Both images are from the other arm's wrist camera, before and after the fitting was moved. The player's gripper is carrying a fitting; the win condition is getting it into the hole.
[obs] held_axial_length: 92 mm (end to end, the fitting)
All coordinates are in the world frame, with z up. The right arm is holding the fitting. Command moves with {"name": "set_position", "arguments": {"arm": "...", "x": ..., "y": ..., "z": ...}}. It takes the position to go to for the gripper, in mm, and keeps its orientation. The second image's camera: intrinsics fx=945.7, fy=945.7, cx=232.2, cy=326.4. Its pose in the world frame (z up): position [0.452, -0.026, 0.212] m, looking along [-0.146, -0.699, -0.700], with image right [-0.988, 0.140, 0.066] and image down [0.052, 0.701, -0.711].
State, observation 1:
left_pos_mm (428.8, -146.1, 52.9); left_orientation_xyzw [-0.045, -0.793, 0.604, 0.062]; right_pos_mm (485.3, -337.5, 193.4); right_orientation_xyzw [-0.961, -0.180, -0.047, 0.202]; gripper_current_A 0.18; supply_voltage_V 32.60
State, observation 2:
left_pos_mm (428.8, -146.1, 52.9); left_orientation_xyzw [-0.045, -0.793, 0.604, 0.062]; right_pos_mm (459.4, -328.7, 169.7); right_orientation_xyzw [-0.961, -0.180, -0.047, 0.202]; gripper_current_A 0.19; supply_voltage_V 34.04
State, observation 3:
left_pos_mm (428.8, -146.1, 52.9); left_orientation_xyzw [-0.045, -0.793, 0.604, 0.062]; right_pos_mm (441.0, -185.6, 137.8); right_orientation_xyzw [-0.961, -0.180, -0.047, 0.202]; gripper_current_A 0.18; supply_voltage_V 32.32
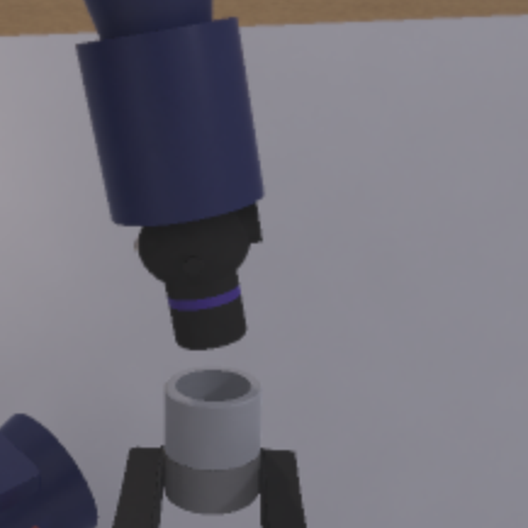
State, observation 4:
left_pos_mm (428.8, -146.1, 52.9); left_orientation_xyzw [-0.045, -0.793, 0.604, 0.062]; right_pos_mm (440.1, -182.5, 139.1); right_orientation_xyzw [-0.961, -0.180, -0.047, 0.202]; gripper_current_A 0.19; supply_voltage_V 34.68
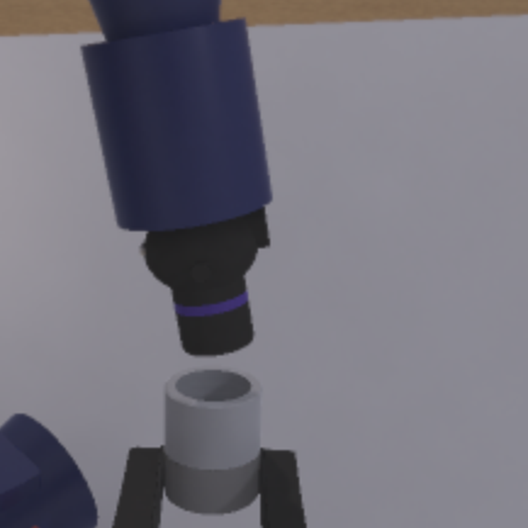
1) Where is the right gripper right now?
(440.1, -182.5, 139.1)
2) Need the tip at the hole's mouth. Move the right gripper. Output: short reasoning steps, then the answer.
Now at (440.1, -182.5, 139.1)
Move by (0.8, 2.3, -9.5)
x: 440.1 + 0.8 = 440.9
y: -182.5 + 2.3 = -180.2
z: 139.1 - 9.5 = 129.6
Answer: {"name": "set_position", "arguments": {"arm": "right", "x": 440.9, "y": -180.2, "z": 129.6}}
